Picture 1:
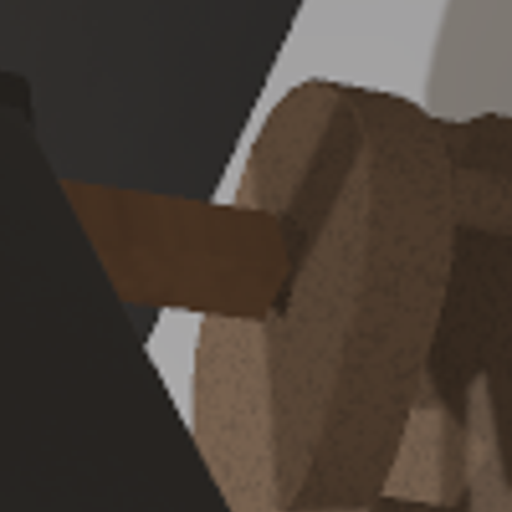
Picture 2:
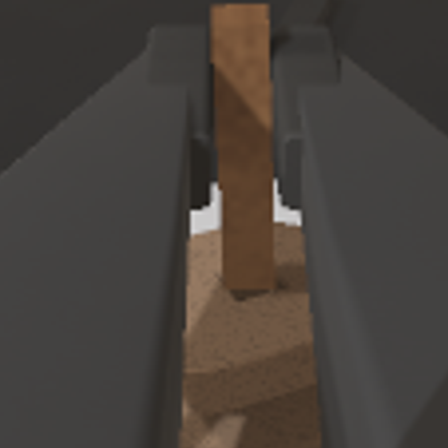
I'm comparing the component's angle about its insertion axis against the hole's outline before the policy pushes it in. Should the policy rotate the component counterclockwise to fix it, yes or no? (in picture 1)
Yes.
